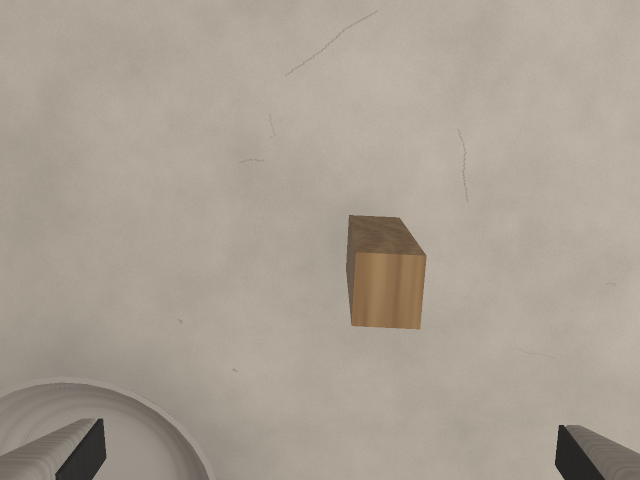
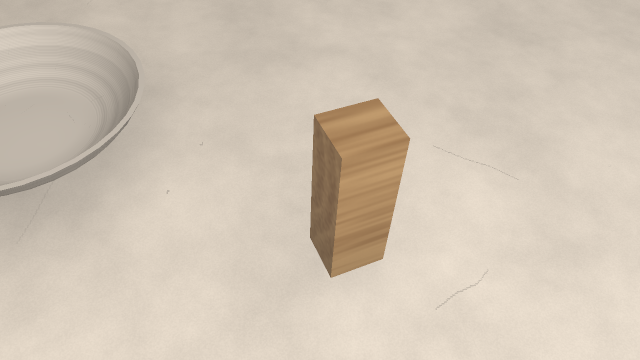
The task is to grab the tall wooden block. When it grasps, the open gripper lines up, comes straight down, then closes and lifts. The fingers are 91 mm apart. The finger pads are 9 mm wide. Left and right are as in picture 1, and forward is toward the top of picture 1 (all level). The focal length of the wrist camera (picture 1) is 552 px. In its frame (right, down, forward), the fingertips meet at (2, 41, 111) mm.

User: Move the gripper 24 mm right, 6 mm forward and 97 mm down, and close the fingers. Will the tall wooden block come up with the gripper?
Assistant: Yes.
